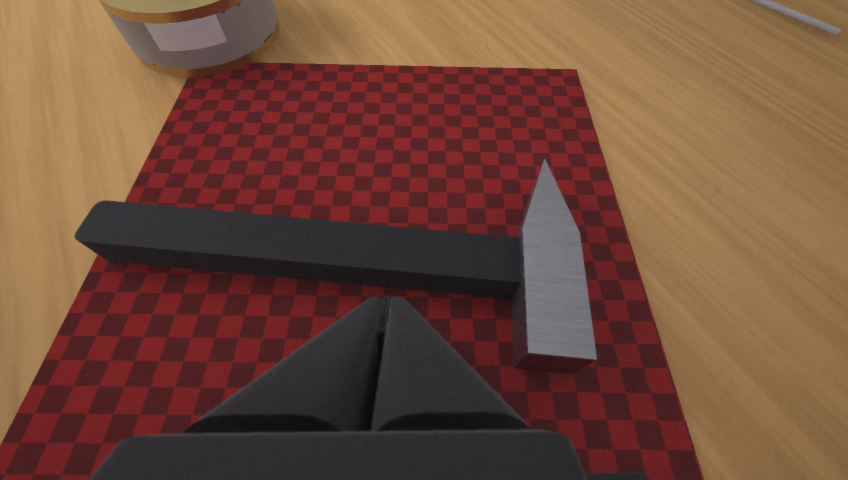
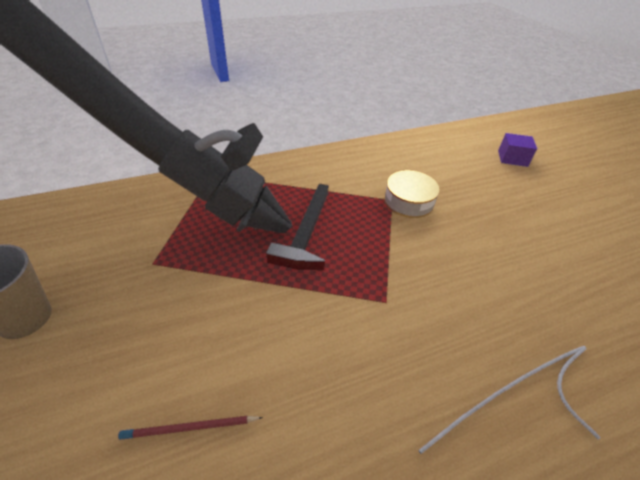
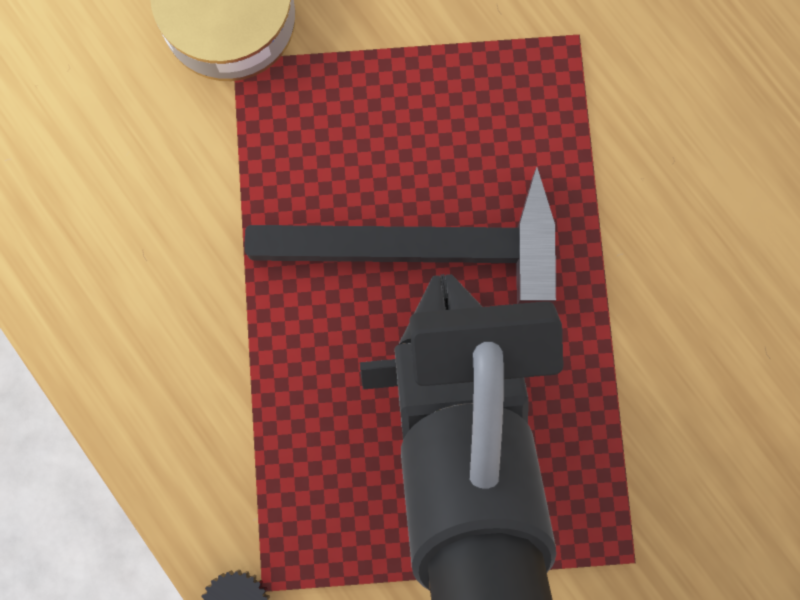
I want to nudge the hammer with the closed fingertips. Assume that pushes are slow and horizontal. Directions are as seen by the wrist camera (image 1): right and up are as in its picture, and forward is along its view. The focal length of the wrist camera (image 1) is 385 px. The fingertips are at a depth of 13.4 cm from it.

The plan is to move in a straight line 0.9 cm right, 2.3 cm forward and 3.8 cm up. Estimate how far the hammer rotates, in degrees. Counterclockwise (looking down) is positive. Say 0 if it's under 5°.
-32

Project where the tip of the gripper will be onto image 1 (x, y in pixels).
(413, 213)

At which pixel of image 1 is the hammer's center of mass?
(515, 271)

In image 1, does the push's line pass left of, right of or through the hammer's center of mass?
Left of it
